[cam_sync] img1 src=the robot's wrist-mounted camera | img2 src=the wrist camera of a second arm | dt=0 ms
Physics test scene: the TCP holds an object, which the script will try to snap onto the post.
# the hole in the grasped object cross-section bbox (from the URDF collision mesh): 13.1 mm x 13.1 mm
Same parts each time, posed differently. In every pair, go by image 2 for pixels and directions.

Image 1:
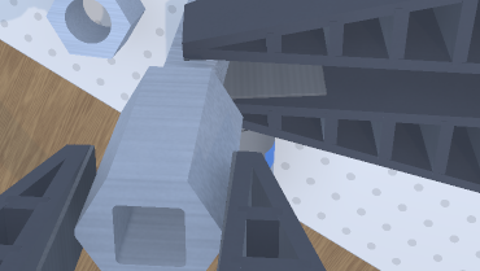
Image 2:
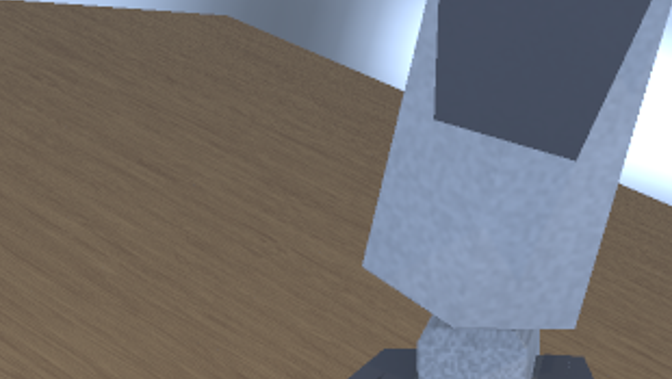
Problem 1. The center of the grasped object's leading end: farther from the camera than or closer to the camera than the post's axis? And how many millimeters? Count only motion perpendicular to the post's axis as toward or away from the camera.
0 mm
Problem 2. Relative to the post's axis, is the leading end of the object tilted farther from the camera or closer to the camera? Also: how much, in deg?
8.9 degrees farther
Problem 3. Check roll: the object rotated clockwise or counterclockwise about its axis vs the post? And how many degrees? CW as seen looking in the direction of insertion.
0.0 degrees
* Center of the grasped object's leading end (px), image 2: (479, 271)

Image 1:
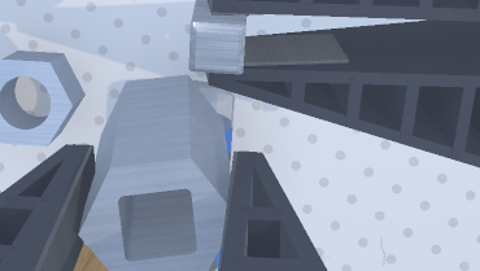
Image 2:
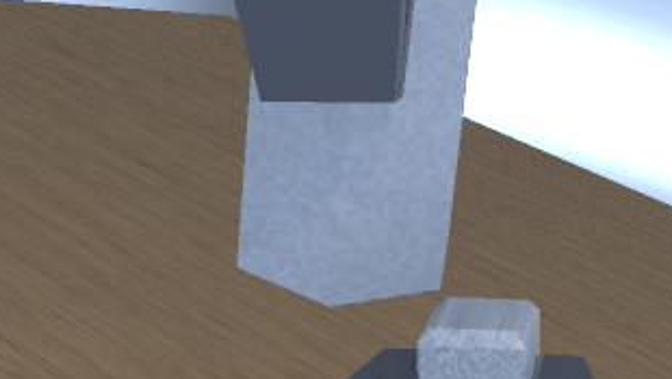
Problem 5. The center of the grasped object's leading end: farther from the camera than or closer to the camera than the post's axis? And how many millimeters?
16 mm farther
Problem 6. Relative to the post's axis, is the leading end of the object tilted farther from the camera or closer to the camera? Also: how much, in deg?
7.6 degrees farther
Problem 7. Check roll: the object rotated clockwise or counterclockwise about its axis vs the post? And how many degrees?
7.6 degrees counterclockwise
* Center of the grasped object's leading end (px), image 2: (347, 254)
